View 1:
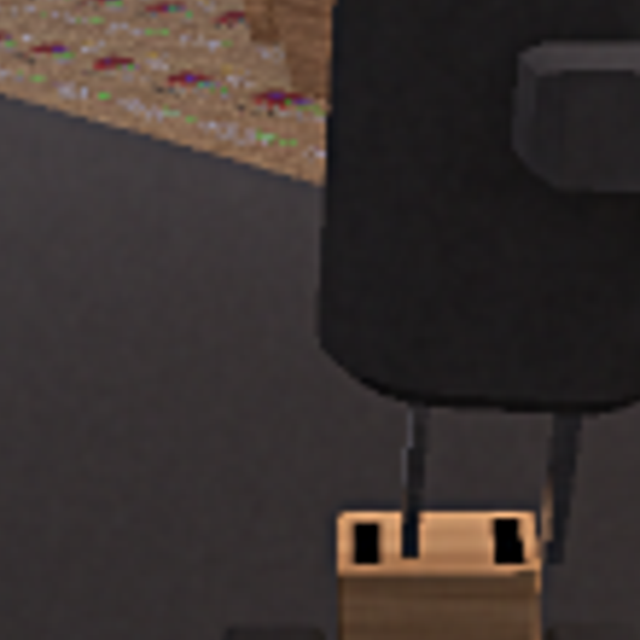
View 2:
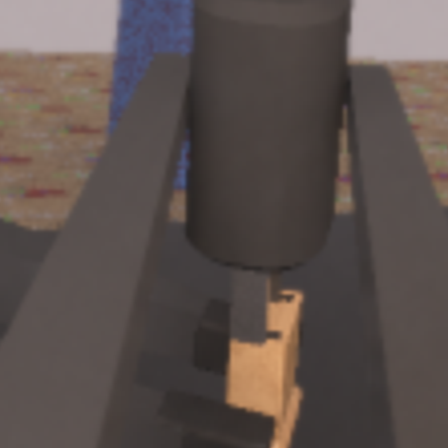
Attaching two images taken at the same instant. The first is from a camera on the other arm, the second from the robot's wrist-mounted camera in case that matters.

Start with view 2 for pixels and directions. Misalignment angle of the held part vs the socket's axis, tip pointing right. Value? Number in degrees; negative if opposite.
1

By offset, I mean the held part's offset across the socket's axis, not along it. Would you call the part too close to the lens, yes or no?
Yes

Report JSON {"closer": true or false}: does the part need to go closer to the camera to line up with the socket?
{"closer": false}

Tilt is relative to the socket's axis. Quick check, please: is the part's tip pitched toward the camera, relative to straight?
No

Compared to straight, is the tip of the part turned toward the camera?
No

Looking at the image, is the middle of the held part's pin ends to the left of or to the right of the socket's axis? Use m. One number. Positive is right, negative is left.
-0.0020

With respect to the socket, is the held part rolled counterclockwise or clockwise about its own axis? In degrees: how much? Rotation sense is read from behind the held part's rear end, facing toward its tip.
Clockwise, 1 deg

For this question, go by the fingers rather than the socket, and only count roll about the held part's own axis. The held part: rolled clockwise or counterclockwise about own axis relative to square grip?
Clockwise
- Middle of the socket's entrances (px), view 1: [437, 541]
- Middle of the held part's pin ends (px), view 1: [479, 544]
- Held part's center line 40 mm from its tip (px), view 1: [523, 114]
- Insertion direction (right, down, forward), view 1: [0.00, 0.91, 0.41]
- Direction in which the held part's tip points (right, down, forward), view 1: [-0.07, 0.91, 0.41]
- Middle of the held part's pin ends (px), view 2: [255, 320]
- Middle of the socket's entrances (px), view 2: [267, 313]
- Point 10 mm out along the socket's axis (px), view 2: [271, 264]
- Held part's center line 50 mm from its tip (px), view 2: [271, 61]
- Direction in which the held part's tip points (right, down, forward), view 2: [-0.06, 0.95, 0.32]
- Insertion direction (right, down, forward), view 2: [-0.07, 0.96, 0.25]
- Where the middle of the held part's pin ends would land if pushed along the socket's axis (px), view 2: [255, 323]
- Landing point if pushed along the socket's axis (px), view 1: [479, 550]

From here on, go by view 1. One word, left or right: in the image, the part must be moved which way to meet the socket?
left

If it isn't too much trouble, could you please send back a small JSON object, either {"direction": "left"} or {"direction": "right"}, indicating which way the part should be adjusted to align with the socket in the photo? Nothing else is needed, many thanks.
{"direction": "left"}
